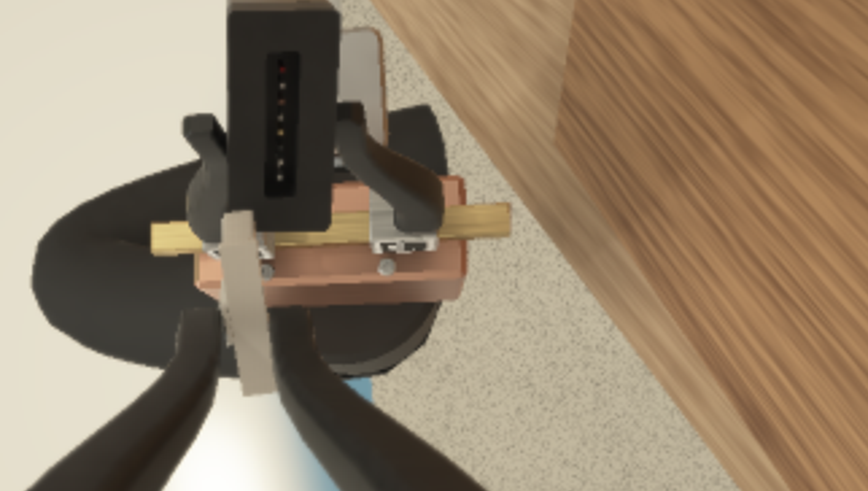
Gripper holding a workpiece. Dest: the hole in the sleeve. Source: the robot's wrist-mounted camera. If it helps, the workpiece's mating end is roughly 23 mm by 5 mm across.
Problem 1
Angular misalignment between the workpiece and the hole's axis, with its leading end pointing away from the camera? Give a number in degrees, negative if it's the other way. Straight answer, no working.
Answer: 4
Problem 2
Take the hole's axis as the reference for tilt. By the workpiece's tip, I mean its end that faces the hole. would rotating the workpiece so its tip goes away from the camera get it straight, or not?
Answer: no
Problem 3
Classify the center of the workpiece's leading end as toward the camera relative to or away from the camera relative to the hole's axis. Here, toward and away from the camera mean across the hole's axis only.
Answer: Away
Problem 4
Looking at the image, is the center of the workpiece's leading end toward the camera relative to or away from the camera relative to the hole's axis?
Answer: Away
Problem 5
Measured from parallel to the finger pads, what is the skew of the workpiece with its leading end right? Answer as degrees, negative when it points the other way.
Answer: 0
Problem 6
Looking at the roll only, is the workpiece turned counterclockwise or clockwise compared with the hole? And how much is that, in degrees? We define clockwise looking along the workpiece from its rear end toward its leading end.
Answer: Counterclockwise, 8°
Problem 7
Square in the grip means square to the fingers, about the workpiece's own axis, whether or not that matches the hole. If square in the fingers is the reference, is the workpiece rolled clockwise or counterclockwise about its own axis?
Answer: Counterclockwise
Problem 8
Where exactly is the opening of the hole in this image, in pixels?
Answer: [281, 127]
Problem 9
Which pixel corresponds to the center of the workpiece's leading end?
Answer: [247, 275]
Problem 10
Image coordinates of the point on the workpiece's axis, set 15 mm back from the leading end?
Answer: [248, 306]
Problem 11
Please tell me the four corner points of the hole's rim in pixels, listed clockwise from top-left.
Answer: [266, 52], [300, 51], [296, 197], [264, 197]
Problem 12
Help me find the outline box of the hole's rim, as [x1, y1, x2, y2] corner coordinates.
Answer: [264, 51, 300, 197]
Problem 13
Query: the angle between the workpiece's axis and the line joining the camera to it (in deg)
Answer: 19°
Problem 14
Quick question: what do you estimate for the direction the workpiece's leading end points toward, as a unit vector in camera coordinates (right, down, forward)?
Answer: [0.01, -0.41, 0.91]
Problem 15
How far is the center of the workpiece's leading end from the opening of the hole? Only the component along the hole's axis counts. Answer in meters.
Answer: Can't tell exactly when looking along the axis: roughly 0.0000 to 0.0140 m. A side view would settle it.
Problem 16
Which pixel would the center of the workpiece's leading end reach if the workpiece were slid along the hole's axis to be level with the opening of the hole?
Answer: [247, 271]
